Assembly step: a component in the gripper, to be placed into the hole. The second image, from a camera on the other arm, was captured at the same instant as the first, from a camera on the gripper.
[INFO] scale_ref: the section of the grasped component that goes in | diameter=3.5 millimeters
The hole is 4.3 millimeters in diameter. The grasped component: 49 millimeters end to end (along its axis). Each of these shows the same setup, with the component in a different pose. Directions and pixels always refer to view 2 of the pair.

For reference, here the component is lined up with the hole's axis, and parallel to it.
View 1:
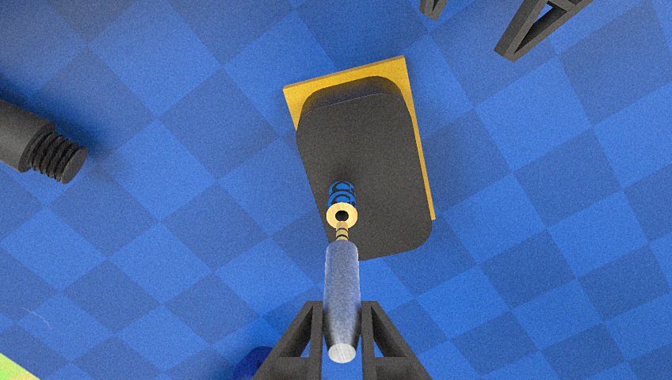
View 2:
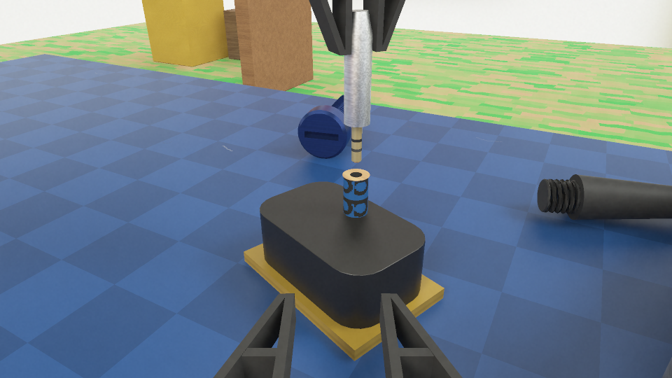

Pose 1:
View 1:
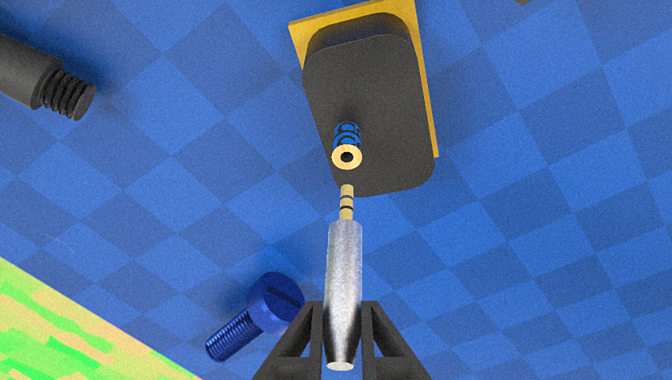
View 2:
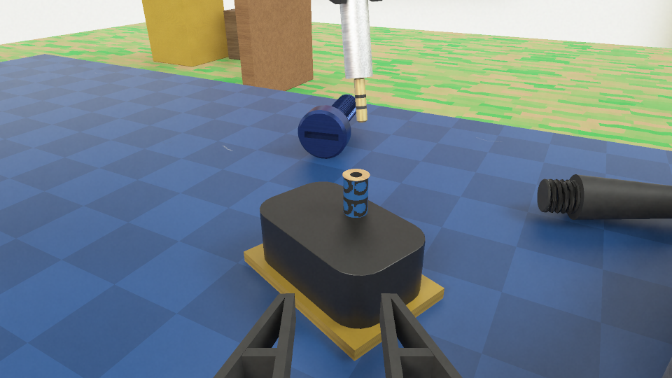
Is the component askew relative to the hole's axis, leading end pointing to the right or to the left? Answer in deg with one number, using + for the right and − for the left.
5
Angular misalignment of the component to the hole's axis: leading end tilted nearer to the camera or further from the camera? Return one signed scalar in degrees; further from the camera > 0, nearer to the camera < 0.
-12
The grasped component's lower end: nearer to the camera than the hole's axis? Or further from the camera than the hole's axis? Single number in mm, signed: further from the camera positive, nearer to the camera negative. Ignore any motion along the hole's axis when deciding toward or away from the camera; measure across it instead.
-3.7

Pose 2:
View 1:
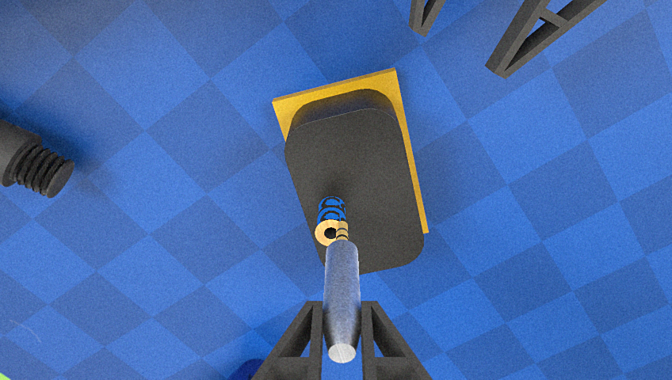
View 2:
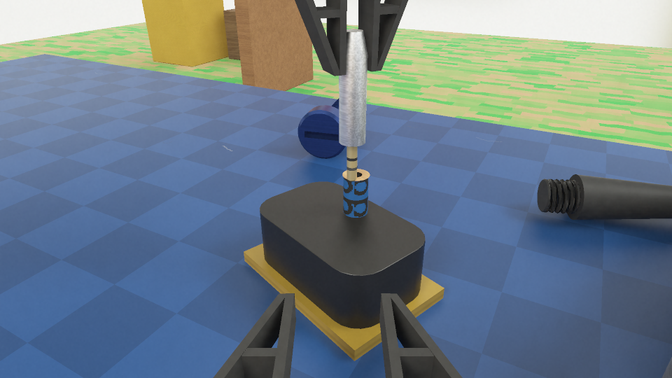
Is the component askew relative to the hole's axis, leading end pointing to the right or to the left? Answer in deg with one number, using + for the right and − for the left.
0
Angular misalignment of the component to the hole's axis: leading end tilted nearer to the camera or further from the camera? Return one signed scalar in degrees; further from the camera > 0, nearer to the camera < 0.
0
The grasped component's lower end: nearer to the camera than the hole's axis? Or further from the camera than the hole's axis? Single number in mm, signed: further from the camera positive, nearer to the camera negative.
-4.2

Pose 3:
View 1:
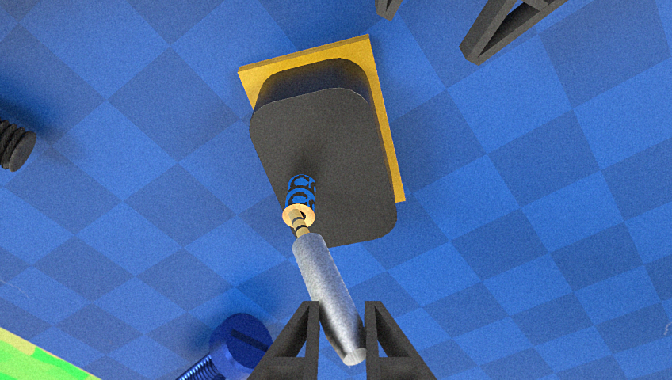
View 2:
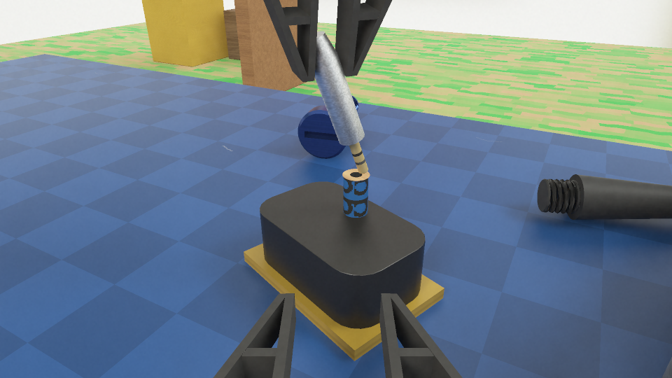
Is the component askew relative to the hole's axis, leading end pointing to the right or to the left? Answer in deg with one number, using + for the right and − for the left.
18
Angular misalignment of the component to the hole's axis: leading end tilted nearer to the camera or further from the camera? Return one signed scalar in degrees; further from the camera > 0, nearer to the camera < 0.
10
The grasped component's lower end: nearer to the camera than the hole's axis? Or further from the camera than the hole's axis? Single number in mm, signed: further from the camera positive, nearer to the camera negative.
-2.9

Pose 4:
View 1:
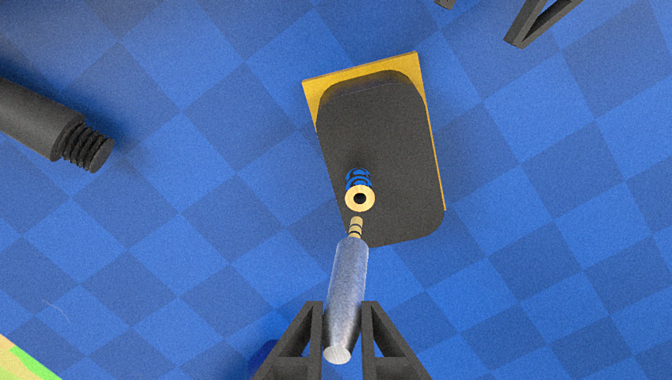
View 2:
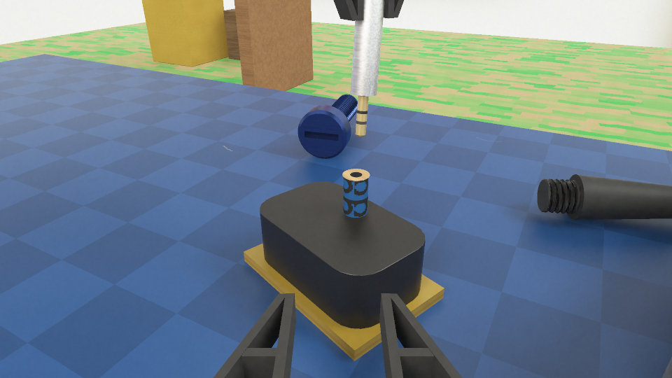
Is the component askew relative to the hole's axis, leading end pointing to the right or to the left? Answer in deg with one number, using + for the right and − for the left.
-3
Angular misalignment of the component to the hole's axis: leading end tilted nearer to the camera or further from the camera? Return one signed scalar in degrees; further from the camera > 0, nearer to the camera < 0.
-8
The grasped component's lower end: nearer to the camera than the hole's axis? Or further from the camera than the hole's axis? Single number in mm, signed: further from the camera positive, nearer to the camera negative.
0.7
